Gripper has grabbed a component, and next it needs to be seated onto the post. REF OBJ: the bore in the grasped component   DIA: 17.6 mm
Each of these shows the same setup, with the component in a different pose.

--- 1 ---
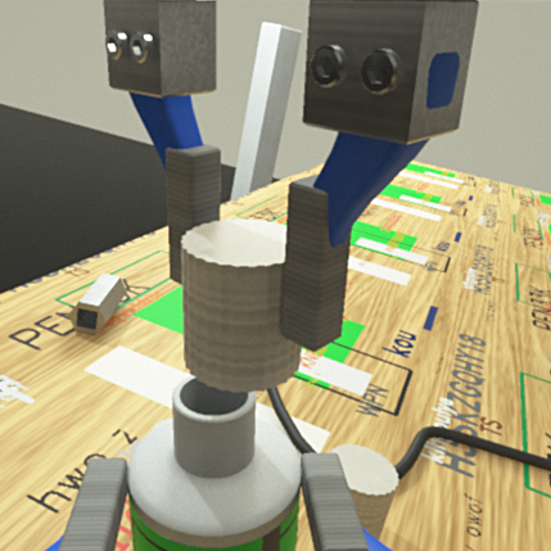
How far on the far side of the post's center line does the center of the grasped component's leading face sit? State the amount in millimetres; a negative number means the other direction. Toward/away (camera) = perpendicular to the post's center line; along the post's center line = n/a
2
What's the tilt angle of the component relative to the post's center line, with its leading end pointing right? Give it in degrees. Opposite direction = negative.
0
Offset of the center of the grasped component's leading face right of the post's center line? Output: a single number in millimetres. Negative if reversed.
6

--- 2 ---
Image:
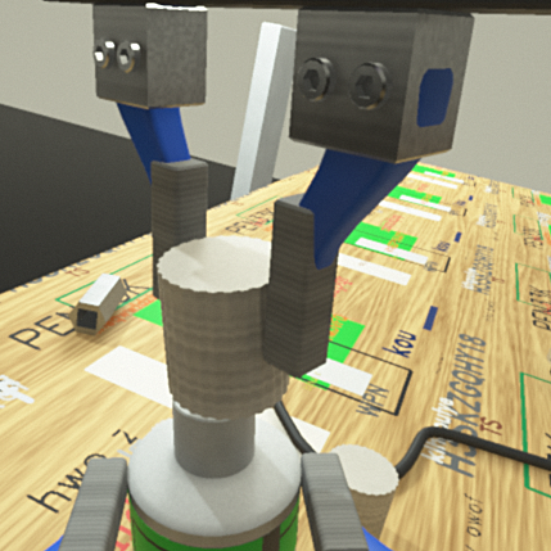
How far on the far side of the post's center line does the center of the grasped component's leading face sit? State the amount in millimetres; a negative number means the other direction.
-3
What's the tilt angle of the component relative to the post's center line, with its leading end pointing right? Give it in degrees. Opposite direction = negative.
2
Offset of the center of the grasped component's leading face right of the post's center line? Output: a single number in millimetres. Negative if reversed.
3

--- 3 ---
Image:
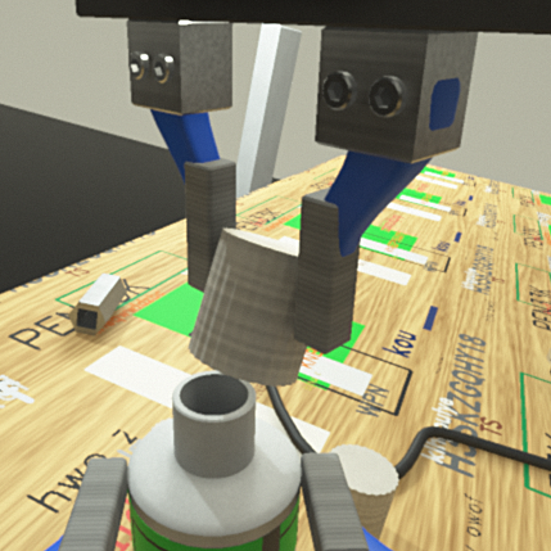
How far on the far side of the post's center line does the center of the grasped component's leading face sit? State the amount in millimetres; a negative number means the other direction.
5
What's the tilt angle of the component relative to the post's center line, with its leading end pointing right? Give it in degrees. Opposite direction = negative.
-16
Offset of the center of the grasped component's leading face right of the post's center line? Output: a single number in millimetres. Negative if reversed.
6

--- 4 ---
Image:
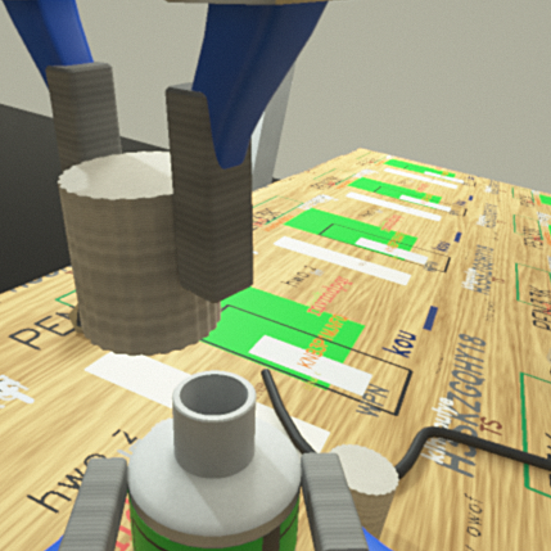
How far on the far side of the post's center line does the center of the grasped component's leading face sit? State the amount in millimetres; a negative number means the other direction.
-10
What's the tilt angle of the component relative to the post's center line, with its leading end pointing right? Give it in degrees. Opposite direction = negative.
2
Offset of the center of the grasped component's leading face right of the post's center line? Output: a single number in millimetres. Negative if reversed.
-11

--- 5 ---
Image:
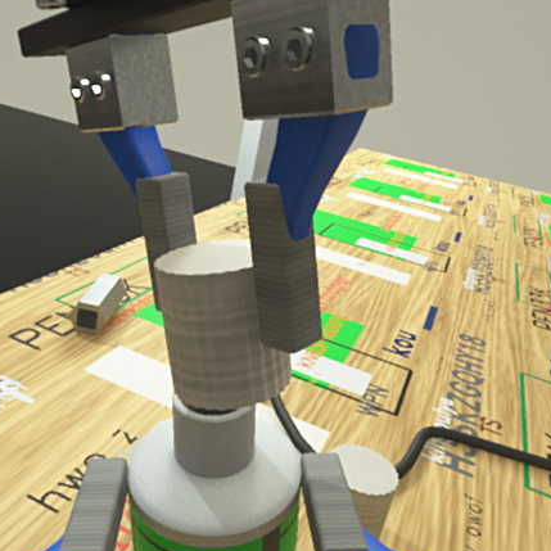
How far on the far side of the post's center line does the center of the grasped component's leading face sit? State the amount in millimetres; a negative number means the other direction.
-2
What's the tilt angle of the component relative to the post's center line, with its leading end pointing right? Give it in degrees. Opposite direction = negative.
7
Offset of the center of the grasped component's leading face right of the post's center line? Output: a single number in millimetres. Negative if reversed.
4

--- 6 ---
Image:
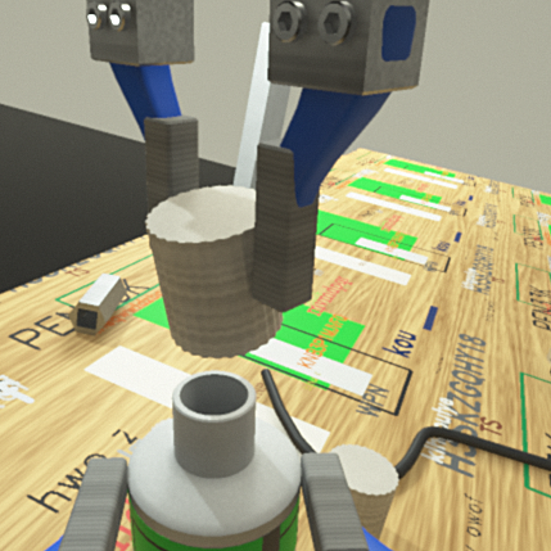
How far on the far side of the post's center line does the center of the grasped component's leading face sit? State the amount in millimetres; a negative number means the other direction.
8
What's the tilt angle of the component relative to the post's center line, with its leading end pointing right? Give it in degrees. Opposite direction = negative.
8
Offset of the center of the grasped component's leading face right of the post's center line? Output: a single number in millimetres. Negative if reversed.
3

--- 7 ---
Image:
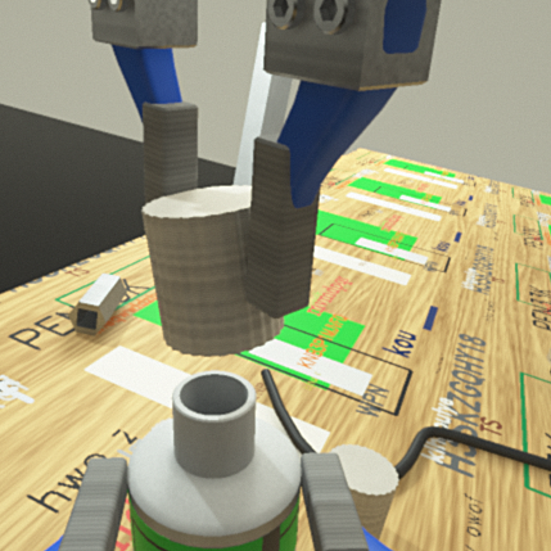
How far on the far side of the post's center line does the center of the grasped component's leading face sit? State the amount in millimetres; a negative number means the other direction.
0
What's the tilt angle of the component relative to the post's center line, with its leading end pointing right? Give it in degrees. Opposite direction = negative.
7
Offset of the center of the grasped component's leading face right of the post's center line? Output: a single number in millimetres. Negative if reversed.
2

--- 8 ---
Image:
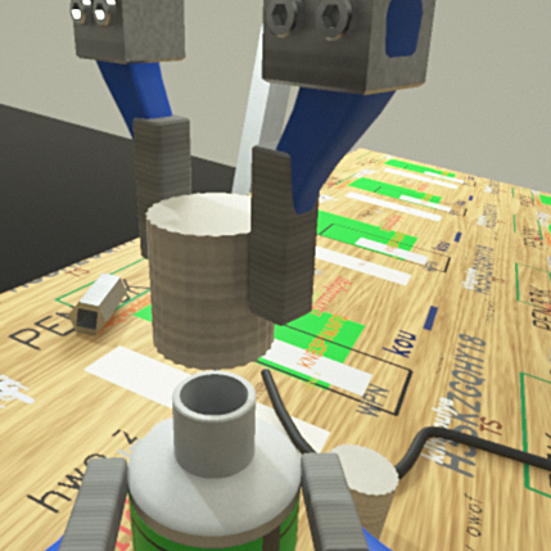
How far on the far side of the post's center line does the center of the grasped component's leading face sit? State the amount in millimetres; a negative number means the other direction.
0
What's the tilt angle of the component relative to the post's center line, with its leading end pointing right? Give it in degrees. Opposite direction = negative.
0
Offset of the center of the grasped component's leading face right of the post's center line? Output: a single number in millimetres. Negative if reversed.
0
